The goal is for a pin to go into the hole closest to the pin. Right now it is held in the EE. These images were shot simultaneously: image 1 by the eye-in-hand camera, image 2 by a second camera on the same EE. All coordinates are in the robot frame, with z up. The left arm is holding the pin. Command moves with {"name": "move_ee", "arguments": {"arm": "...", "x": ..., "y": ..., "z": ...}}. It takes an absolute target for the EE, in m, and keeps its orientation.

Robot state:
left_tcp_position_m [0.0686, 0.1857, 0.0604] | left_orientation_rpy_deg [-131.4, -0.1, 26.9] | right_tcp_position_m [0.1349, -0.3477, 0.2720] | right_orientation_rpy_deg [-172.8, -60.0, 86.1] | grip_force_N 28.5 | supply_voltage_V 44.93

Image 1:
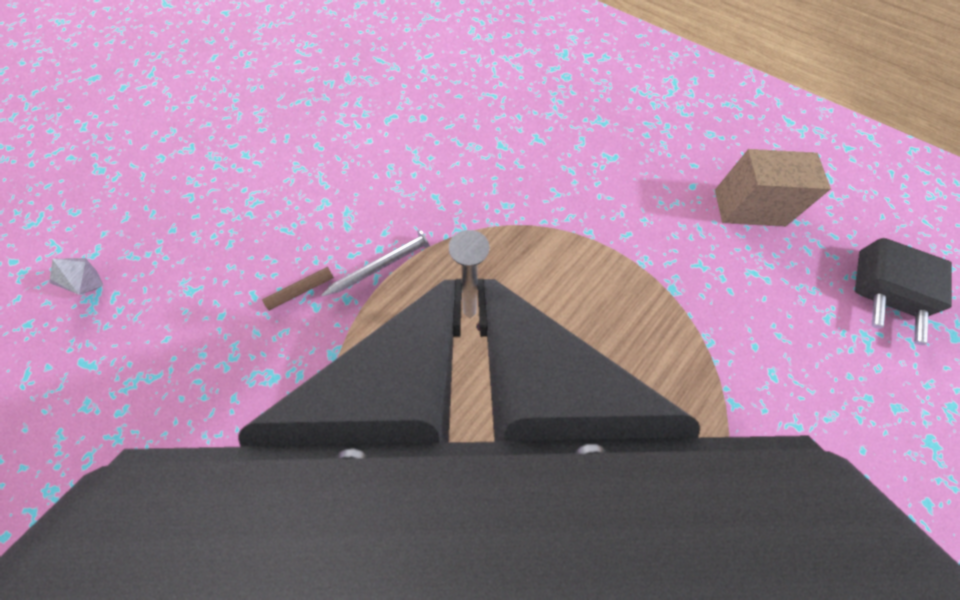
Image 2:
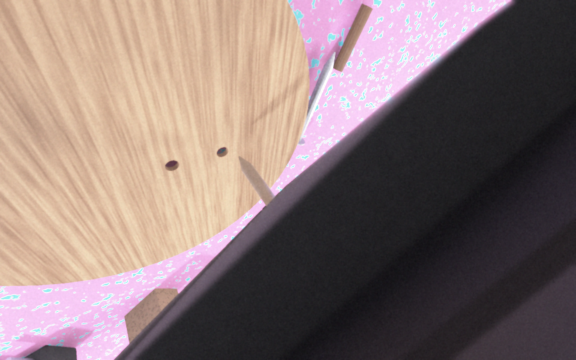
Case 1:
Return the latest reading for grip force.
28.5 N
